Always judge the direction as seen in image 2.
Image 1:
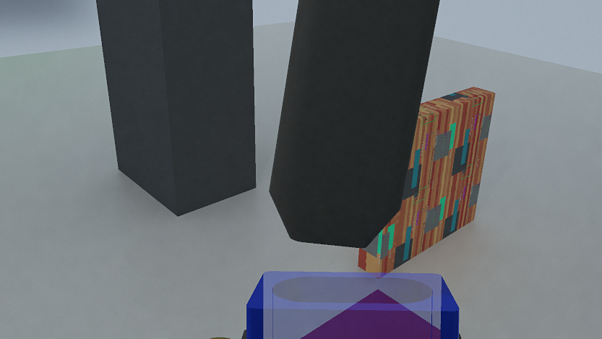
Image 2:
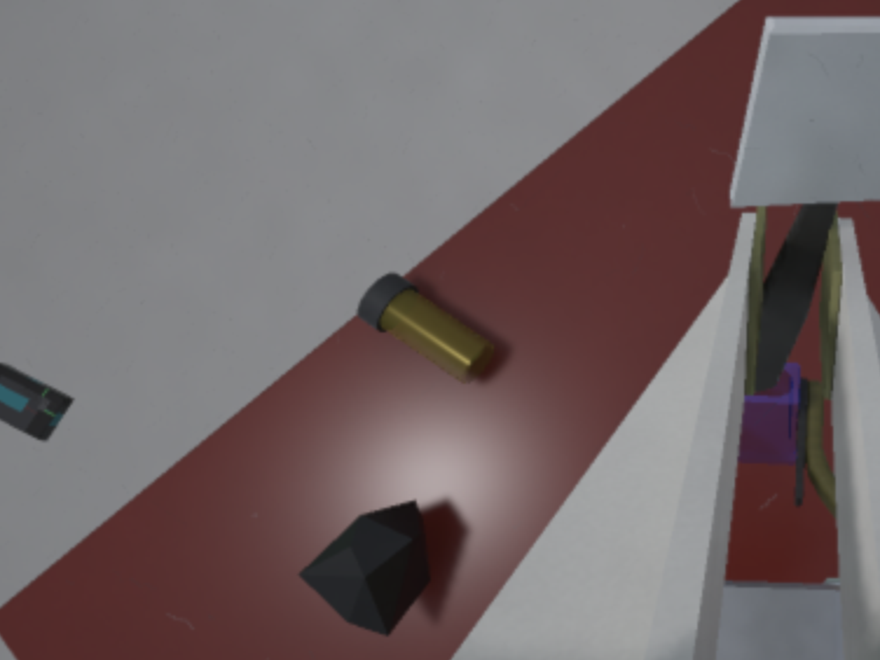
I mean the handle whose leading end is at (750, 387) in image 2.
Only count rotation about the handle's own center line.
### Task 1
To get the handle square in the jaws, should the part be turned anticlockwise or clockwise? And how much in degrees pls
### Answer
Clockwise, 12°
